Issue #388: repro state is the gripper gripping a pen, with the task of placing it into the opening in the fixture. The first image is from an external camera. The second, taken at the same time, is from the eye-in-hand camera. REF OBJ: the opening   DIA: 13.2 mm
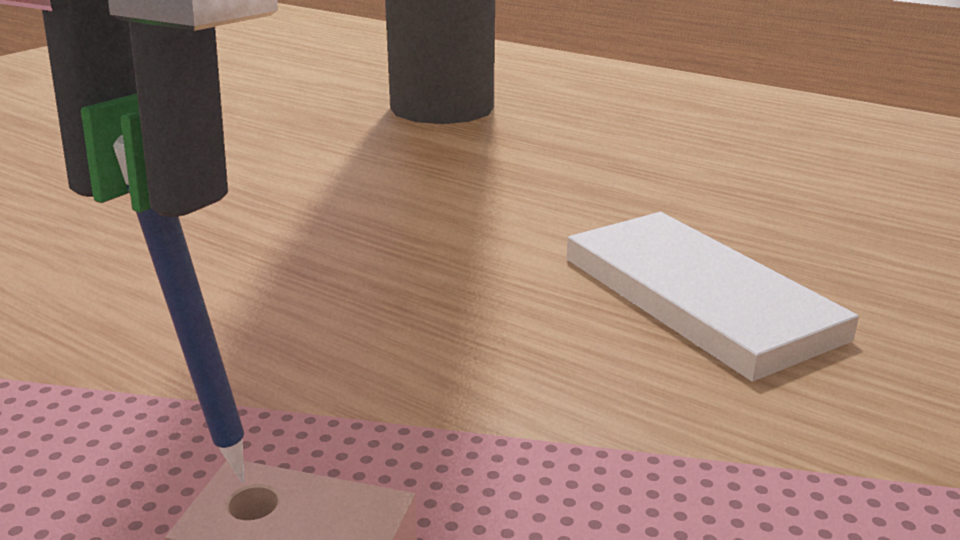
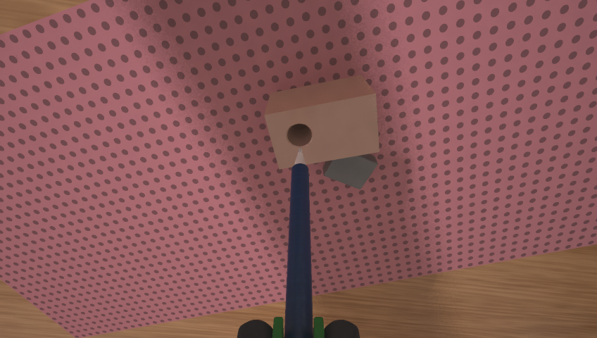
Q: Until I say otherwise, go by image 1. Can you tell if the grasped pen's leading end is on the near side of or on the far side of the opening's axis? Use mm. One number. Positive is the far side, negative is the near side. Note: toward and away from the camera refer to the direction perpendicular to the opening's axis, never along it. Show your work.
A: Image 1: leading end at [242, 481], opening at [253, 501]
Image 2: leading end at [300, 148], opening at [299, 135]
Let g be the gap along the axis, d the offset away from image 1's camera, and s the offset to the right in image 1
s ≈ -1.9 mm
In image 1 it looks 5.6 mm out along the axis: 0.76 g + 0.64 d = 5.6
In image 2 it looks 6.6 mm out along the axis: 0.42 g - 0.66 d - 0.63 s = 6.6
Solving: g = 9.3 mm, d = -2.3 mm
So: -2.3
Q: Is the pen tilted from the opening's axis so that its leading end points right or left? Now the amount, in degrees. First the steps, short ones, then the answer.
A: Leading end at [242, 481]
50 mm back along its center line: [195, 334]
If it were straight, that would be at [219, 317]
The difference has a component of 25.3 px left
At about 4.42 px/mm, that's 25.3 / 4.42 = 5.7 mm
Its back end leans asin(5.7 / 50) = 7° that way, so its leading end points right
So: right, 7 degrees
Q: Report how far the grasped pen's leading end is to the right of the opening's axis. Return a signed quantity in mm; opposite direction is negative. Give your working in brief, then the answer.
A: Leading end at [242, 481], opening at [253, 501]
Gap along the axis ≈ 9.3 mm
Pushed straight in, it lands at [246, 508]
Its miss has a component of 7.2 px left
Scale that way ≈ 3.86 px/mm
Offset = 7.2 / 3.86 = 1.9 mm
So: -1.9
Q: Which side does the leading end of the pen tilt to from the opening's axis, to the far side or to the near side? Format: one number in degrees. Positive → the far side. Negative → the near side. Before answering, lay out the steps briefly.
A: Leading end at [242, 481]
50 mm back along its center line: [195, 334]
If it were straight, that would be at [219, 317]
The difference has a component of 10.9 px to the near side
At about 2.09 px/mm, that's 10.9 / 2.09 = 5.2 mm
Its back end leans asin(5.2 / 50) = 6° that way, so its leading end points to the far side
So: 6
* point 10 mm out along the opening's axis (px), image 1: [249, 472]
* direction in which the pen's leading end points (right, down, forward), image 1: [0.07, 0.82, 0.57]
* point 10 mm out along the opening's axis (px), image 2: [299, 144]
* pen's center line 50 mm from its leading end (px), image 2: [299, 227]
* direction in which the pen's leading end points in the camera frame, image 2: [0.01, -0.64, 0.76]
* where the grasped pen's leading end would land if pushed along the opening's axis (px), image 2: [300, 140]
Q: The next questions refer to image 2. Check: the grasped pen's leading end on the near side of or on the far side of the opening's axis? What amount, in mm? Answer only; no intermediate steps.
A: far side, 3.0 mm
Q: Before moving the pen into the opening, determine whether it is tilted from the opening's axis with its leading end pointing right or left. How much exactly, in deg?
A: right, 1 degree
